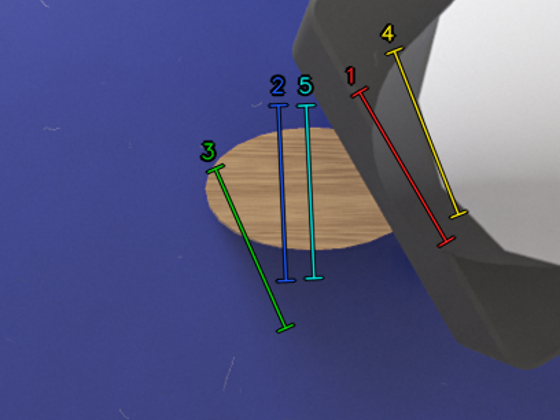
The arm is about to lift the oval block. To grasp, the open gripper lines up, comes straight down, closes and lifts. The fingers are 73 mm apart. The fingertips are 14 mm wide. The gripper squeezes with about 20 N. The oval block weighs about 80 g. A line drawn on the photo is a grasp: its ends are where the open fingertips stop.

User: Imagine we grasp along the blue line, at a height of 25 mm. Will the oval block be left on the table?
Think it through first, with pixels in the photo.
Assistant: Open fingertips: [278, 105] and [286, 280]
Way in: clear.
The fingers overlap it by 15 mm from their tips.
Width at the pads: 47 mm
Once gripped, the pads press on it about 5° from head-on.
Weight: about 80 g
Center of mass: [309, 191], 12 mm horizontally from the middle of where it's gripped
The pads can hold that.
Answer: No
